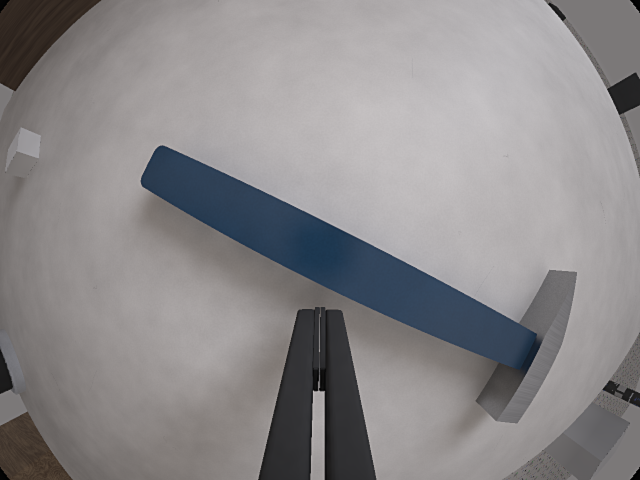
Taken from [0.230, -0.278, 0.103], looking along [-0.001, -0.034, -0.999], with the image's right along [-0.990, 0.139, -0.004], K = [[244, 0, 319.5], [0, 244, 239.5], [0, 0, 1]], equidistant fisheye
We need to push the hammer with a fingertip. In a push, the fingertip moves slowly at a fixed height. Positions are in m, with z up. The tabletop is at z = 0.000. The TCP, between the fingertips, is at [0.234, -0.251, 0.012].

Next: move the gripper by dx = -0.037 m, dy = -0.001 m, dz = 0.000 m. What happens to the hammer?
It slides, and turns clockwise by about 10° (seen from above).

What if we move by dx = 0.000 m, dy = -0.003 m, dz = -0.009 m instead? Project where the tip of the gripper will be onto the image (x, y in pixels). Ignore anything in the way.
[318, 307]

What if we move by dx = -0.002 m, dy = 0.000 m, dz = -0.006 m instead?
[325, 315]

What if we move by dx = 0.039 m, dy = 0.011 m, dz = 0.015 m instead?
[216, 369]

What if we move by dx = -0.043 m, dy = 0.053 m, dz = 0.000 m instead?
[426, 405]
